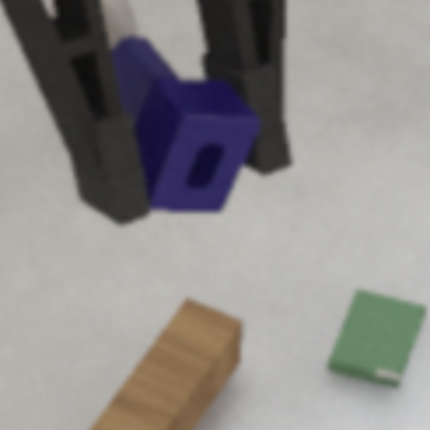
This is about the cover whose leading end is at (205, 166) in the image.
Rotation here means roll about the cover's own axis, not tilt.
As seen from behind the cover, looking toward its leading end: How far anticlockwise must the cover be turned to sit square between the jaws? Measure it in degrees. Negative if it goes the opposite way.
-24
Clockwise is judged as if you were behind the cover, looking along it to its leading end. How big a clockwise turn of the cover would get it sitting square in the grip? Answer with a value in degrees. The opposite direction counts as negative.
24
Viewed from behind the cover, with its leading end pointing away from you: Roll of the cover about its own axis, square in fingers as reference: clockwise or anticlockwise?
Anticlockwise
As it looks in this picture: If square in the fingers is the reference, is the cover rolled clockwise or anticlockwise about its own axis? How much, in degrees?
Clockwise, 24 degrees
